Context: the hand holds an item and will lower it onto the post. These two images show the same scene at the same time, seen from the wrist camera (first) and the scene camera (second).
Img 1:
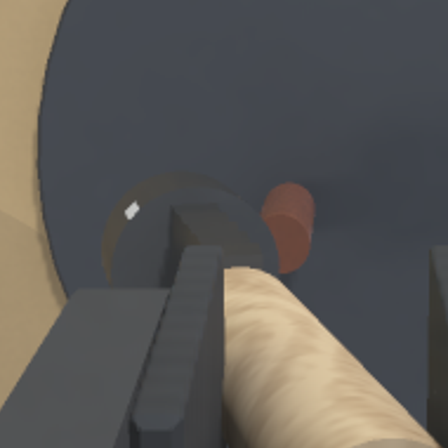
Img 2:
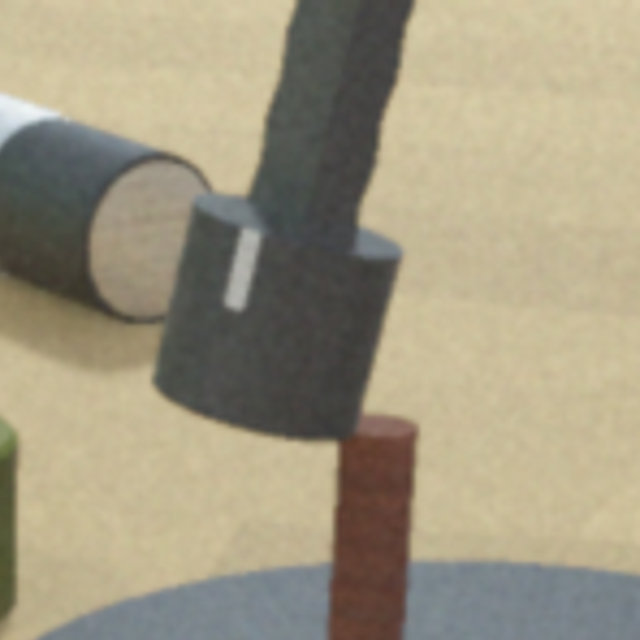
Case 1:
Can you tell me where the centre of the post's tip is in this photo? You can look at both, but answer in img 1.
[280, 244]
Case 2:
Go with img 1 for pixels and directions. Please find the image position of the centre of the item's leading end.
[179, 248]
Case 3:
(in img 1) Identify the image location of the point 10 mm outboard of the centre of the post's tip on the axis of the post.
[275, 261]
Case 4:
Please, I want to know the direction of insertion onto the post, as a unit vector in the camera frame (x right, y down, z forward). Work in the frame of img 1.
[0.01, -0.14, 0.99]
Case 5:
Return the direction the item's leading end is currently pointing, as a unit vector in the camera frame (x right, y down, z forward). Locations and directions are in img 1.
[-0.19, -0.14, 0.97]
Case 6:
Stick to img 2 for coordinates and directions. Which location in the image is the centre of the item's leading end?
[253, 409]
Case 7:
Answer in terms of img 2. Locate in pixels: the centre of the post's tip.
[379, 424]
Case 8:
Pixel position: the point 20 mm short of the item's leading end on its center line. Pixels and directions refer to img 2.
[328, 104]
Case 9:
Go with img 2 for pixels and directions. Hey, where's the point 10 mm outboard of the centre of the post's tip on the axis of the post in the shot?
[388, 275]
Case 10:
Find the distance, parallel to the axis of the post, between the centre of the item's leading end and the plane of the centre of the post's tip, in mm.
2 mm
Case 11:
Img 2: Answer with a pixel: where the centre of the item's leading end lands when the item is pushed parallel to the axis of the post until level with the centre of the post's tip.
[252, 431]
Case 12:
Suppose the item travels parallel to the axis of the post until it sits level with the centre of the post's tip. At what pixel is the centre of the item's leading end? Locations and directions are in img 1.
[181, 246]
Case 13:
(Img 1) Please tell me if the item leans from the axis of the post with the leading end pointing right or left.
left
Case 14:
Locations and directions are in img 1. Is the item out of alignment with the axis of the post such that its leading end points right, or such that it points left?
left
